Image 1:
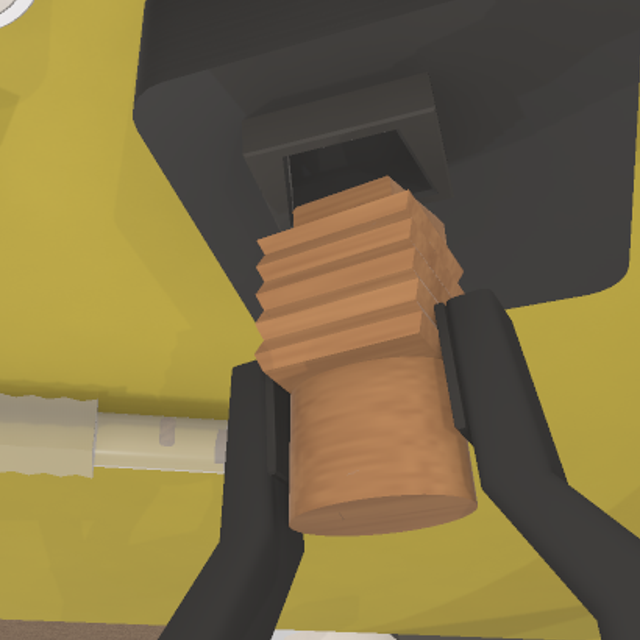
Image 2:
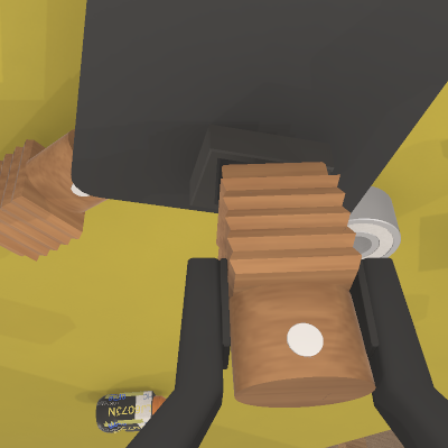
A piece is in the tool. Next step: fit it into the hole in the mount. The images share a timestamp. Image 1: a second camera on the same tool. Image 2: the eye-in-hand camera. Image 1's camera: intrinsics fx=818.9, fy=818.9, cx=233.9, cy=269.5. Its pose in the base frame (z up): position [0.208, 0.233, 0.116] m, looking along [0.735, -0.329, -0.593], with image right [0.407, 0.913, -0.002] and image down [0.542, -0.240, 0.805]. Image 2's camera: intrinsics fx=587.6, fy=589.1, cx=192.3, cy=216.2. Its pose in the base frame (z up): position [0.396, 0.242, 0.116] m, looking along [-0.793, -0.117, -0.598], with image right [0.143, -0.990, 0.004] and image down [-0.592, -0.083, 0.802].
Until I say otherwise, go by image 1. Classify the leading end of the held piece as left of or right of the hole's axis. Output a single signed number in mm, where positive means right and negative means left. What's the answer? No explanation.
+0.5
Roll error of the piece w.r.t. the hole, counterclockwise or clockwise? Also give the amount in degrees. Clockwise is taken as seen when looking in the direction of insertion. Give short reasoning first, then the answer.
Across its leading end, its midline runs from [301, 234] to [421, 195]
Matched to the hole, that would run from [296, 227] to [425, 203]
So it's rolled about 12° counterclockwise
=> 12° counterclockwise
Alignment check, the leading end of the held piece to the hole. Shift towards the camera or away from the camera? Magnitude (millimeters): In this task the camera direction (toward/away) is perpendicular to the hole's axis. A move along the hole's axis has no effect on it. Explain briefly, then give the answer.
Image 1: leading end at [359, 215], hole at [351, 178]
Image 2: leading end at [269, 184], hole at [259, 188]
Let g be the gap along the axis, d the offset away from image 1's camera, and s the offset to the right in image 1
s ≈ 0.5 mm
In image 1 it looks 5.7 mm out along the axis: 0.74 g + 0.67 d = 5.7
In image 2 it looks -0.7 mm out along the axis: 0.78 g - 0.55 d - 0.31 s = -0.7
Solving: g = 3.0 mm, d = 5.2 mm
=> 5.2 mm towards
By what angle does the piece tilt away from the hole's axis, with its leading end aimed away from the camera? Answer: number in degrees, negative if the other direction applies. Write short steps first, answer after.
Leading end at [359, 215]
30 mm back along its center line: [371, 397]
If it were straight, that would be at [379, 393]
The difference has a component of 3.3 px away from the camera
At about 3.57 px/mm, that's 3.3 / 3.57 = 0.9 mm
Its rear end leans asin(0.9 / 30) = 2° that way, so its leading end points towards the camera
=> -2
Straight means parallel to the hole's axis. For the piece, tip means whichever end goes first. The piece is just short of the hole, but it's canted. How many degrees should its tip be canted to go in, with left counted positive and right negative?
+2°
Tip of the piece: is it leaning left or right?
Right.
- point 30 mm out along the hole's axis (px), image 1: [371, 353]
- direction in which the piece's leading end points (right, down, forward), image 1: [0.03, -0.83, 0.56]
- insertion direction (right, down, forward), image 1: [0.00, -0.81, 0.59]
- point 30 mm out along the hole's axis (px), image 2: [270, 309]
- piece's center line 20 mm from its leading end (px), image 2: [282, 262]
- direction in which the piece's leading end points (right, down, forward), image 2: [-0.05, -0.79, 0.61]
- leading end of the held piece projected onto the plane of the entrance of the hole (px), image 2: [268, 173]
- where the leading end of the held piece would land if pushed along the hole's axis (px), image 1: [357, 201]
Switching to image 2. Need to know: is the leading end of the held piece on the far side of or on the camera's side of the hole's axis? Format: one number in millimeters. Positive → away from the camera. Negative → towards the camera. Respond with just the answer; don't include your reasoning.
-4.8
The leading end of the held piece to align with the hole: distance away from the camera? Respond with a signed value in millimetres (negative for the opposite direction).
+4.8
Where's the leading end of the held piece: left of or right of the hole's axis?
right
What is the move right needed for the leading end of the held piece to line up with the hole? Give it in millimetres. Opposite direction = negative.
-2.2
